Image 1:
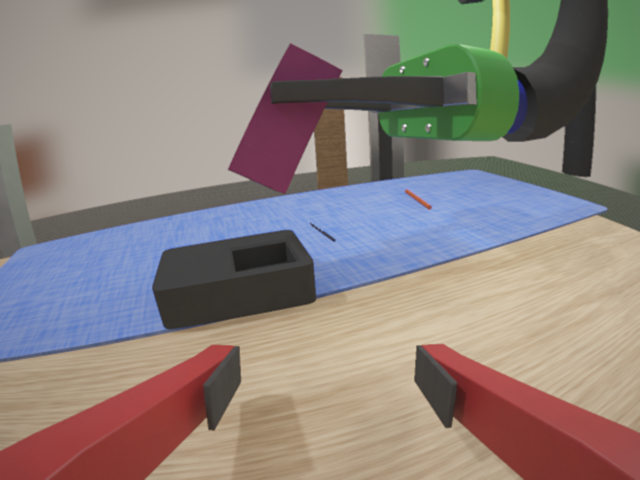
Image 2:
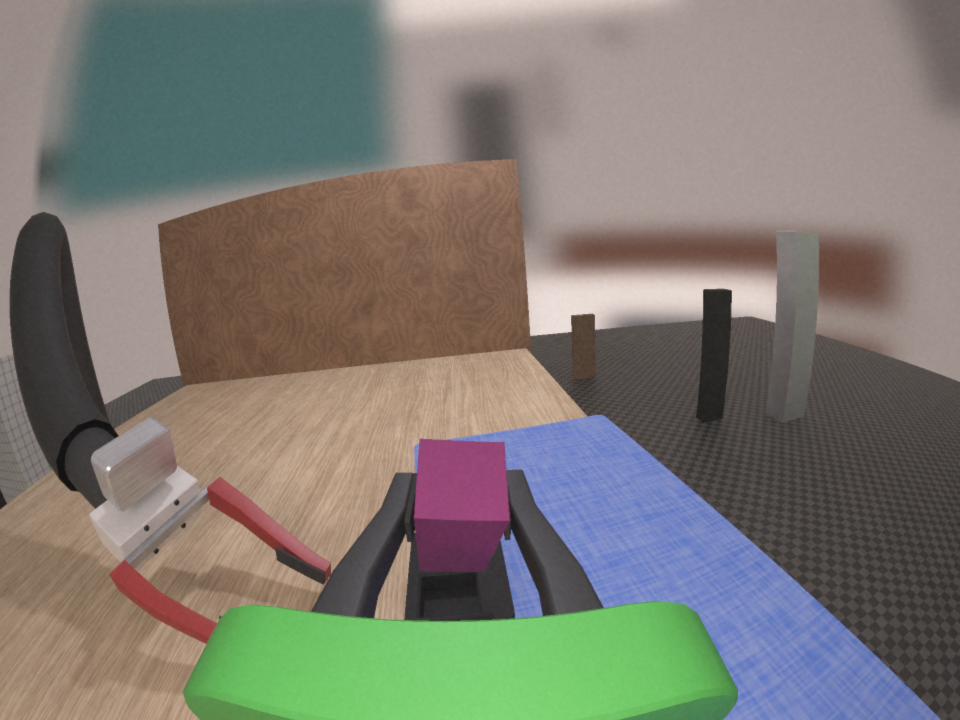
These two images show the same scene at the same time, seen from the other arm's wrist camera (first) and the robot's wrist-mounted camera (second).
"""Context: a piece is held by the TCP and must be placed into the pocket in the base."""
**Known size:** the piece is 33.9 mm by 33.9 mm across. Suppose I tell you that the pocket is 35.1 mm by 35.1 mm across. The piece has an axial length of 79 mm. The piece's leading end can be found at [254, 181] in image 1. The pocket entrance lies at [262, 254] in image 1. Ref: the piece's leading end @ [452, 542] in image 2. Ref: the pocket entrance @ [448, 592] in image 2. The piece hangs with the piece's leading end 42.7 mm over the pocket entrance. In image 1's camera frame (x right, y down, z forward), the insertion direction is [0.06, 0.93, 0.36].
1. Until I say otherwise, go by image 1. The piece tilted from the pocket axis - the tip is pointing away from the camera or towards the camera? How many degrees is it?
towards, 12 degrees
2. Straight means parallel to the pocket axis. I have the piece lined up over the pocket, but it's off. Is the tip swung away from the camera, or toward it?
Toward the camera.
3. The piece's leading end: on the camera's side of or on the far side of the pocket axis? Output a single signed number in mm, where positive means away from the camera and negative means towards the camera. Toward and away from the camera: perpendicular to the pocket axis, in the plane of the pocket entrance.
+7.7
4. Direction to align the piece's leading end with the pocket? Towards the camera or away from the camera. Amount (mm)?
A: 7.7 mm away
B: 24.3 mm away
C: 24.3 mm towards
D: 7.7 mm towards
D
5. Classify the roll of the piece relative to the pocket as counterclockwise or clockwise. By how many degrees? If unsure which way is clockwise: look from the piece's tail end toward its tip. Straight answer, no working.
clockwise, 3 degrees
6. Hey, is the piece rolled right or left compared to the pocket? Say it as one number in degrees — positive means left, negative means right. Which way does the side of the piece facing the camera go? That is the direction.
+3
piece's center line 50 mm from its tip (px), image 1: [289, 104]
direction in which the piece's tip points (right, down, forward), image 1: [-0.41, 0.91, 0.05]
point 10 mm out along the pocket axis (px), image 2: [446, 581]
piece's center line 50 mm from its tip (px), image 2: [457, 507]
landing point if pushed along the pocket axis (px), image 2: [461, 593]
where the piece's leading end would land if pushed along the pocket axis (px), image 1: [262, 249]
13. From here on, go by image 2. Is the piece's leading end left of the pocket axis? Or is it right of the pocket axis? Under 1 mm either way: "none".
right
